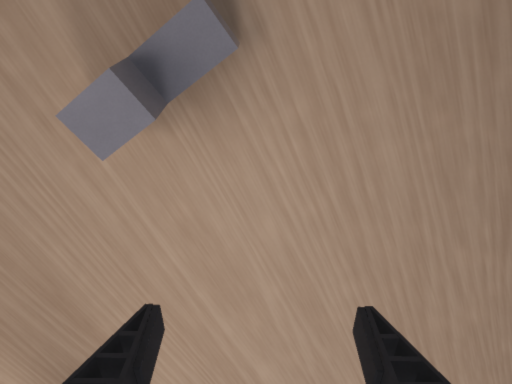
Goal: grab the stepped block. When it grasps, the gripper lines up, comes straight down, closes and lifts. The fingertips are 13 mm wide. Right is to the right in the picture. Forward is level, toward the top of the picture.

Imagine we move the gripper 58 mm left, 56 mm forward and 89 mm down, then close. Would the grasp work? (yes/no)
no

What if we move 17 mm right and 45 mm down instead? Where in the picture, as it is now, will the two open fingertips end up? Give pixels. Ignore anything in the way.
(223, 235) and (369, 237)

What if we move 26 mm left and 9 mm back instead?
(94, 333) and (277, 335)
